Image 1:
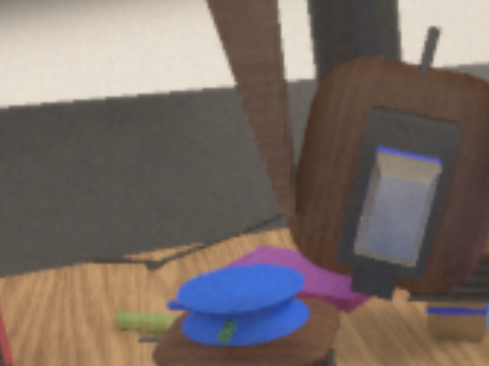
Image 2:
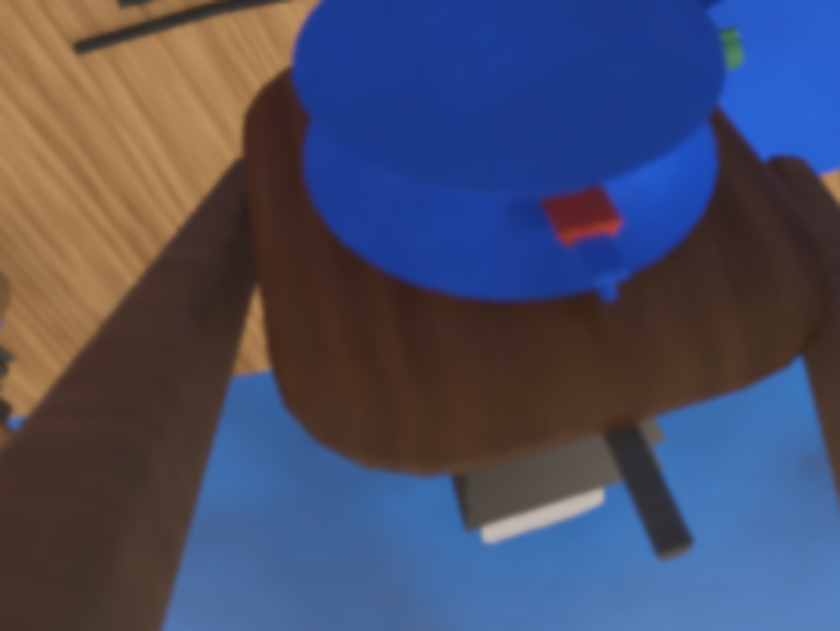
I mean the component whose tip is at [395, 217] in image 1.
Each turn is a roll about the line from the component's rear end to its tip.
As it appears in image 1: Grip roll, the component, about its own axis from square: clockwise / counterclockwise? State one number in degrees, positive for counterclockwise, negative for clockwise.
-18
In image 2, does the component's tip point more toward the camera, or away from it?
away
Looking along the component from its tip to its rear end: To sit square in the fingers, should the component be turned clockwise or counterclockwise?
counterclockwise
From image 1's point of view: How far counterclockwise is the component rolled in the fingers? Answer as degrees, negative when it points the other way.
-18
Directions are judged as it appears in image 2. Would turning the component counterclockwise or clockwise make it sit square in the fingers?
clockwise
